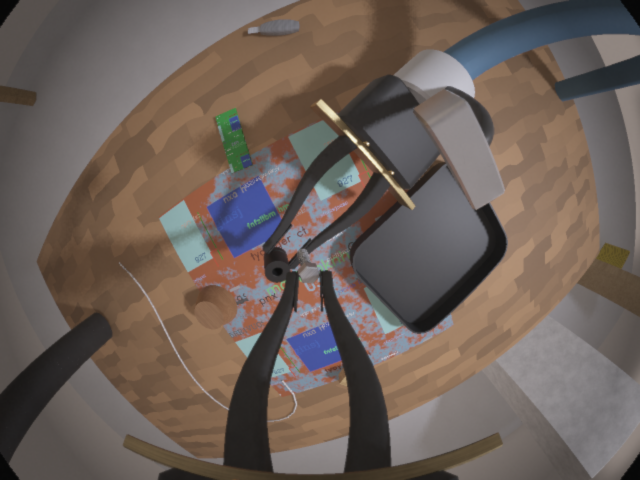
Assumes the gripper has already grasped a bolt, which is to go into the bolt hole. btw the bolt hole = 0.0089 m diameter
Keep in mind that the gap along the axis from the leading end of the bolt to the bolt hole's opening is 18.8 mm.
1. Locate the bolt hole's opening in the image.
(277, 272)
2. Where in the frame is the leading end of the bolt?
(302, 253)
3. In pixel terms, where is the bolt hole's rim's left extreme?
(272, 273)
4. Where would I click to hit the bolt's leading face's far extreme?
(302, 257)
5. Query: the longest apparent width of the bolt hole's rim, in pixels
10
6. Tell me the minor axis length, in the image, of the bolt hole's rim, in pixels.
9
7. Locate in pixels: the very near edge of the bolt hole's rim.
(276, 267)
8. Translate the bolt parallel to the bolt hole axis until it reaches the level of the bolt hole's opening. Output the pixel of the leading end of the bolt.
(298, 241)
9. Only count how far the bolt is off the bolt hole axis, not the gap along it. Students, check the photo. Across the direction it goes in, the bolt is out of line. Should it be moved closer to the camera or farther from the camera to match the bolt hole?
Farther
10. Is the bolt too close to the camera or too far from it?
Too close
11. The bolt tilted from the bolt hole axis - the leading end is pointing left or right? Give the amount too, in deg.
0°
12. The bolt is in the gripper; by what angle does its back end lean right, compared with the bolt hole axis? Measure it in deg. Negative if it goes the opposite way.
0
